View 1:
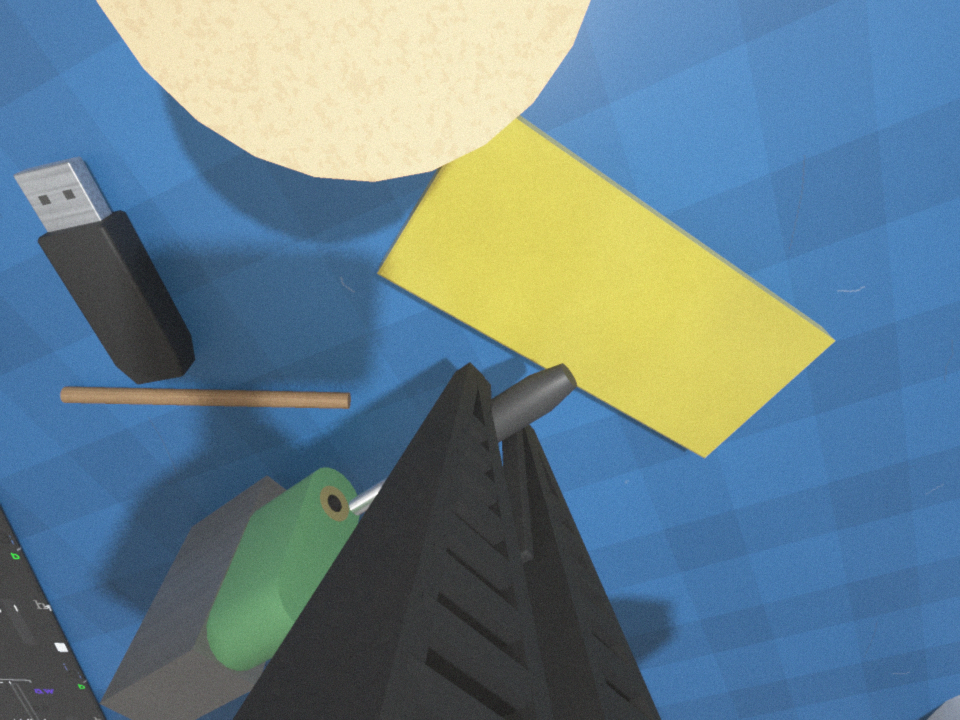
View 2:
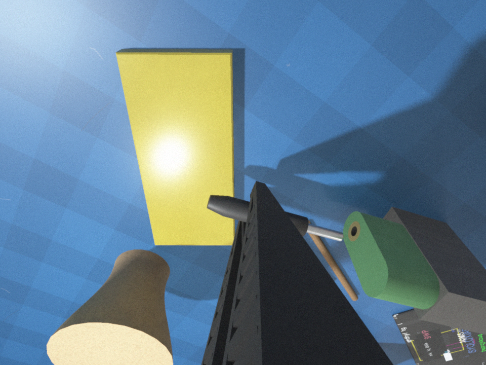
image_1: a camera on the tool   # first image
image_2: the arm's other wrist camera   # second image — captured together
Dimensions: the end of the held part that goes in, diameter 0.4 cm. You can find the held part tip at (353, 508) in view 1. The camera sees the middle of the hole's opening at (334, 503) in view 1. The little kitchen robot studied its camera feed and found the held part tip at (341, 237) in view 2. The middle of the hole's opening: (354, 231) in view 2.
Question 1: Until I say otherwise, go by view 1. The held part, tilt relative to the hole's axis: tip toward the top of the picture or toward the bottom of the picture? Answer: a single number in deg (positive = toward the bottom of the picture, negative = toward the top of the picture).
0
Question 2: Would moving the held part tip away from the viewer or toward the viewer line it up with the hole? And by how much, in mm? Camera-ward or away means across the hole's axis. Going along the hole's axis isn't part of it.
away, 5.7 mm
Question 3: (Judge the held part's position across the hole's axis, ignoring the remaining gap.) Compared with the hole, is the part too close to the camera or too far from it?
Too close
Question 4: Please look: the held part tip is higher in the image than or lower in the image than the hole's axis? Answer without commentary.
lower
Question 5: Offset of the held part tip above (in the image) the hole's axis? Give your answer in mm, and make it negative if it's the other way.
-3.4
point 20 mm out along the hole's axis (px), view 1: (395, 465)
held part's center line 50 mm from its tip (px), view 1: (529, 399)
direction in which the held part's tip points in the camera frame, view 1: [-0.78, 0.52, 0.34]
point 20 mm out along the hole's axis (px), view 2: (314, 220)
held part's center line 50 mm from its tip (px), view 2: (231, 207)
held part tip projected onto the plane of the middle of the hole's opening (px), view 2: (358, 241)
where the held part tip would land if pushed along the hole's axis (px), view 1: (328, 523)
